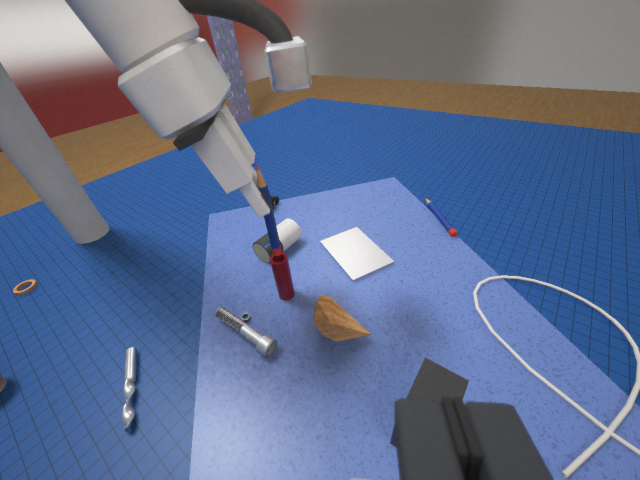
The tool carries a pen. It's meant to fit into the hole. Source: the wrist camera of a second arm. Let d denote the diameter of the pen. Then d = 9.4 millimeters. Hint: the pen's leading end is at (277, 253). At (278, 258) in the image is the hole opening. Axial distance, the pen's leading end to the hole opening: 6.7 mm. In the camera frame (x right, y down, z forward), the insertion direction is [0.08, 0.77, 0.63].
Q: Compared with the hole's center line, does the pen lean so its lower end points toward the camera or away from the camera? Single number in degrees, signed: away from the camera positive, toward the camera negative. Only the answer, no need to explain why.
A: 0
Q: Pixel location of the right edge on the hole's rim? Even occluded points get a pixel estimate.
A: (284, 256)
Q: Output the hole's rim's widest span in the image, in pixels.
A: 12
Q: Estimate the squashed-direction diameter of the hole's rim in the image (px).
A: 8
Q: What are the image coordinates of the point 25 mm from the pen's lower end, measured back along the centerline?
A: (273, 234)
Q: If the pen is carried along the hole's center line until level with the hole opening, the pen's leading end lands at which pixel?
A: (278, 258)
